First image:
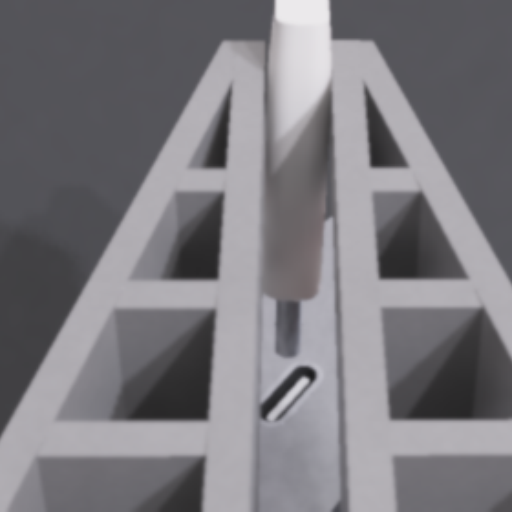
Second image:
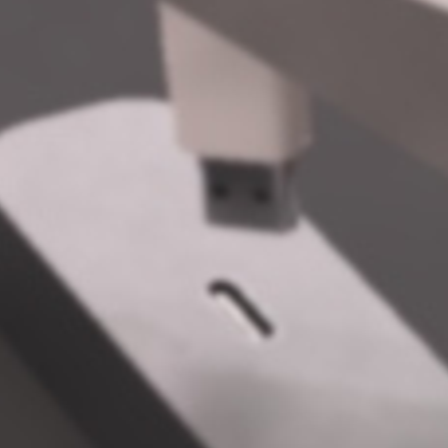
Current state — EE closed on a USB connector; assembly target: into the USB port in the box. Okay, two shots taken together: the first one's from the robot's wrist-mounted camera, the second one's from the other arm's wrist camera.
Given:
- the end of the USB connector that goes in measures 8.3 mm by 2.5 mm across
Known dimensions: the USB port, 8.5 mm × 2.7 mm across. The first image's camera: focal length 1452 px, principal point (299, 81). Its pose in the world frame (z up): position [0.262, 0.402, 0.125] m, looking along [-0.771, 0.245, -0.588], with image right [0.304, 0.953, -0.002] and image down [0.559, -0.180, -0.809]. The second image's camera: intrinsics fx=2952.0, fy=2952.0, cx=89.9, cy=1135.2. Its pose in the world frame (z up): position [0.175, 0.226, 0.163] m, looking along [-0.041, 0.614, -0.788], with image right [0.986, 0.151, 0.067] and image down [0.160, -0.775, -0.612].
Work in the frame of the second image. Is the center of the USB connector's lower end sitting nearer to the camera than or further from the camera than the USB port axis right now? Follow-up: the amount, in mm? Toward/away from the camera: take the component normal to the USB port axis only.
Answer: 0.0 mm
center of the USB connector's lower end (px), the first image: (287, 336)
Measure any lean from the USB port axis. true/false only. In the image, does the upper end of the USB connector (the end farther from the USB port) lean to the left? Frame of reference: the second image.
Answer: true
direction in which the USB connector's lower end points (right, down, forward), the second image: [0.13, 0.72, 0.69]
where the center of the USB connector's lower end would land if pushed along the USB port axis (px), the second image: (240, 309)
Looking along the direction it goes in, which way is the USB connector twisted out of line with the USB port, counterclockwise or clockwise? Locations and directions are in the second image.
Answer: It's twisted 35° counterclockwise out of line.
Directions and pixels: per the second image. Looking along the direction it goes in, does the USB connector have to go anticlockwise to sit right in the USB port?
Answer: No
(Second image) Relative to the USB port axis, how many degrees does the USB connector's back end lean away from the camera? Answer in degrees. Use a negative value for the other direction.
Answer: 7
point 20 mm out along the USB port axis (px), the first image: (286, 247)
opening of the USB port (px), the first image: (288, 393)
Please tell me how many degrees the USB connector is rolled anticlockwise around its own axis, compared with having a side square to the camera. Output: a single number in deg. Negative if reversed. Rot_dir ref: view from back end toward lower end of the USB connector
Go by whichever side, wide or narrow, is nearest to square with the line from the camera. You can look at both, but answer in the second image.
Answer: -27
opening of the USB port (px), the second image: (240, 309)
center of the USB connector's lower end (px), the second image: (251, 225)
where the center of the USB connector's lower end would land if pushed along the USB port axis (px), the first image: (288, 393)
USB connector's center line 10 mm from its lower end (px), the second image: (239, 107)
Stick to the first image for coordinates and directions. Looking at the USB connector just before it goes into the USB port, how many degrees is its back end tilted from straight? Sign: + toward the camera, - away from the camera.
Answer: -14°
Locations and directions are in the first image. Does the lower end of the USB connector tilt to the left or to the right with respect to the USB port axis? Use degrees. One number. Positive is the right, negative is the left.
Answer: -3
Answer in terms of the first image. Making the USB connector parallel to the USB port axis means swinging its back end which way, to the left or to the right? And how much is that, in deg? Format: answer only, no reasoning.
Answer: left, 3 deg
